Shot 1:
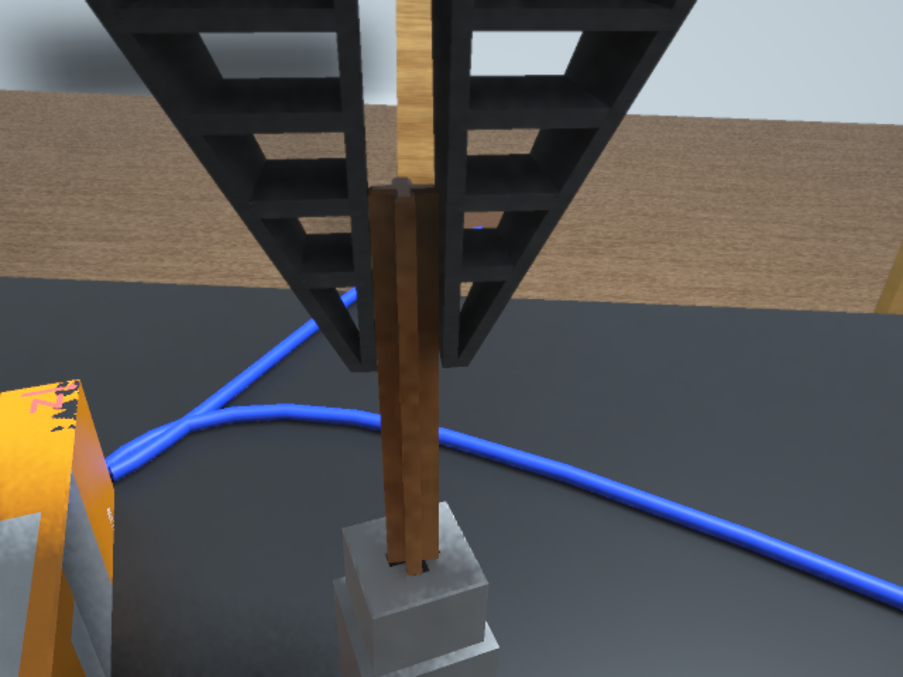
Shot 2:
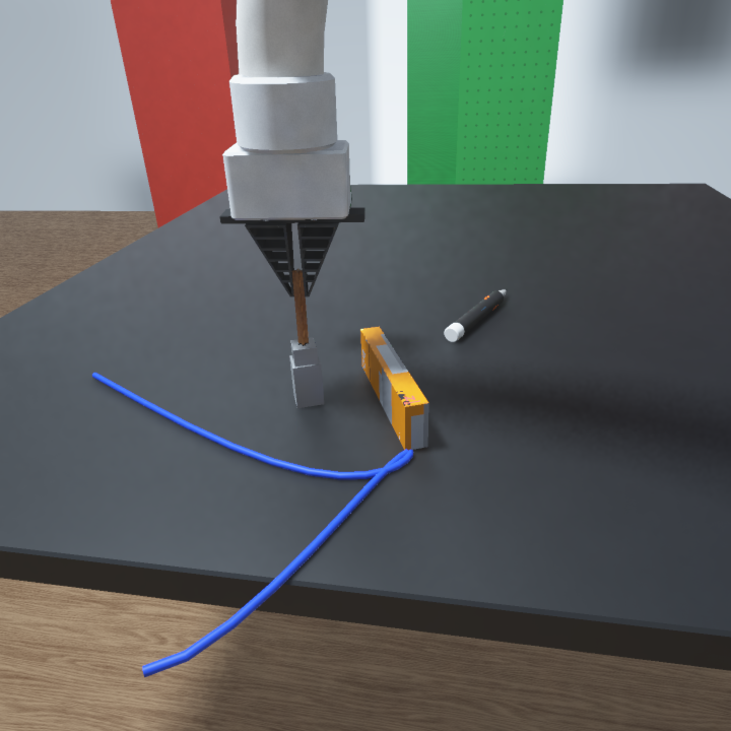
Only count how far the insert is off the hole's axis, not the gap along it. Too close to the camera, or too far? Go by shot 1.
Too close.
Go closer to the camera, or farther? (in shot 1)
Farther.
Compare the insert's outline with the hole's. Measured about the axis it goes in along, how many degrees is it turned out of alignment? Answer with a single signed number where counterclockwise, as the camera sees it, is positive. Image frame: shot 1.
-15 degrees
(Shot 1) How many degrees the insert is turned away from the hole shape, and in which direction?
15° clockwise
